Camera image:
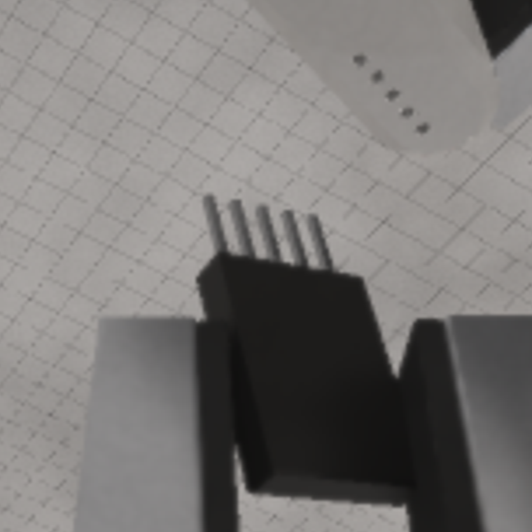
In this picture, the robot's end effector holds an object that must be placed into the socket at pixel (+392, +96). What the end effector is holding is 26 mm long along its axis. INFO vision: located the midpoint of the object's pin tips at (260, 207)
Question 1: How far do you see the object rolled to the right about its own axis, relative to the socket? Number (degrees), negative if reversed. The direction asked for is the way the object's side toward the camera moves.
-24
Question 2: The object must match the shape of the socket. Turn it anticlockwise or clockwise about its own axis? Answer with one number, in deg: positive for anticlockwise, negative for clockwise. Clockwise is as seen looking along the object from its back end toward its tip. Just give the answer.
-24
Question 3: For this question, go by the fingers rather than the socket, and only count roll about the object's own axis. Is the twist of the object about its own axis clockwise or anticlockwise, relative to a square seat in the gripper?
clockwise
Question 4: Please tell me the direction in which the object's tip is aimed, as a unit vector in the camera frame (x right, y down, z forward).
[-0.14, -0.83, 0.55]
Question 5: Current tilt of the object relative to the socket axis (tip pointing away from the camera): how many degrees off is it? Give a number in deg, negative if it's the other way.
-12
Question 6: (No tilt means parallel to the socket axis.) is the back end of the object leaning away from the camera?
yes
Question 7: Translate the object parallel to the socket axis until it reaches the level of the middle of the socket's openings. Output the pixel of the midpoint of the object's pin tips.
(247, 109)
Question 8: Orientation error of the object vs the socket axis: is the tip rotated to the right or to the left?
left
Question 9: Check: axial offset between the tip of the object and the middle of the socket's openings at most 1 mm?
no
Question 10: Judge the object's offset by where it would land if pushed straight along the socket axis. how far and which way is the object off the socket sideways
12.7 mm left
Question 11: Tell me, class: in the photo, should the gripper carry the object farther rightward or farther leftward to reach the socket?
It should carry it farther rightward.
